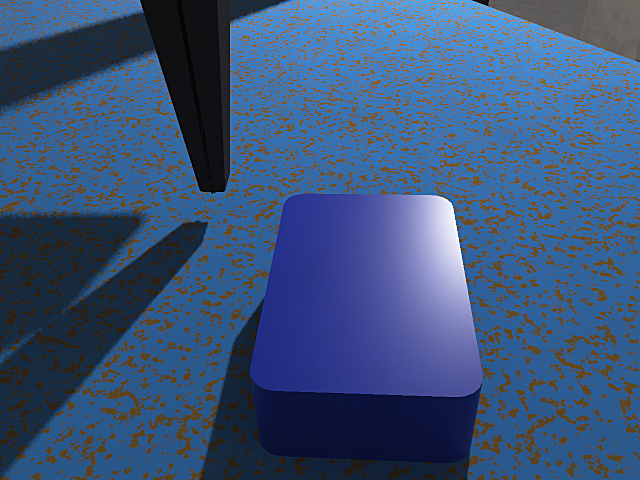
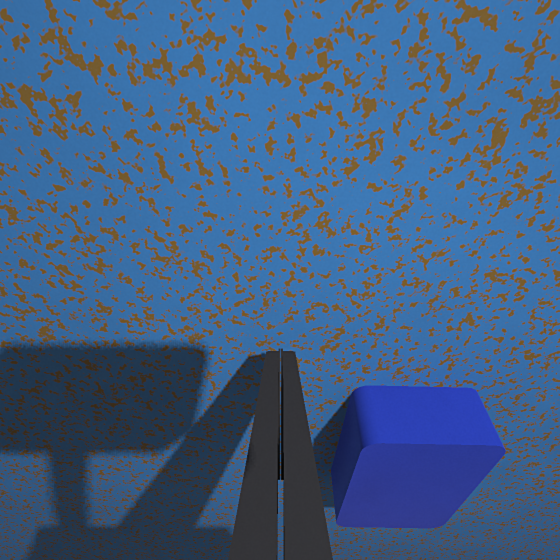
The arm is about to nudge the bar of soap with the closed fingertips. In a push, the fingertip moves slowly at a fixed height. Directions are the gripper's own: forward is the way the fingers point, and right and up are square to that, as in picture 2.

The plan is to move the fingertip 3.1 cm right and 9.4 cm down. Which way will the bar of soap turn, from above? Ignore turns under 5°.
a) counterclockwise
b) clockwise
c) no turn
a

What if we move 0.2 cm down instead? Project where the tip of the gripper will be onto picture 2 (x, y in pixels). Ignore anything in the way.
(280, 364)
